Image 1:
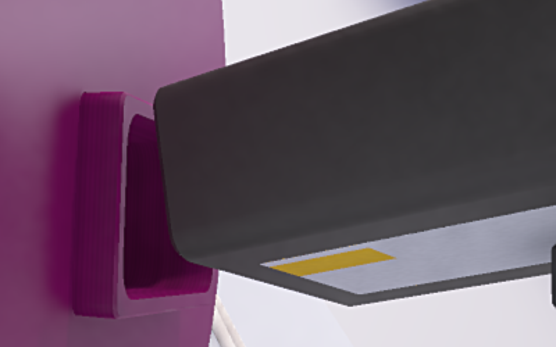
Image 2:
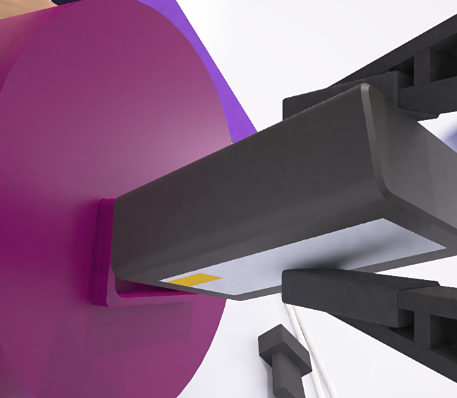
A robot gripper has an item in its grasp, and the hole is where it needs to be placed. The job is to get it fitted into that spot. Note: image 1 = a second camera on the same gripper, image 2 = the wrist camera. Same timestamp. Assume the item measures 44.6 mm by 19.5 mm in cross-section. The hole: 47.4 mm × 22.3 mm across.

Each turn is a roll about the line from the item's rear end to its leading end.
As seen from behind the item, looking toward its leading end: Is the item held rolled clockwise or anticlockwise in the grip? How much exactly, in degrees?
14° clockwise

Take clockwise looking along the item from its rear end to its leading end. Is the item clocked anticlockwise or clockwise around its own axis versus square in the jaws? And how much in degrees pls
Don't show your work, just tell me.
14° clockwise

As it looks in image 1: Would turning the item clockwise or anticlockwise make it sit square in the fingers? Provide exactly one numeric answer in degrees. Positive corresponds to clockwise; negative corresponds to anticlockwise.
-14
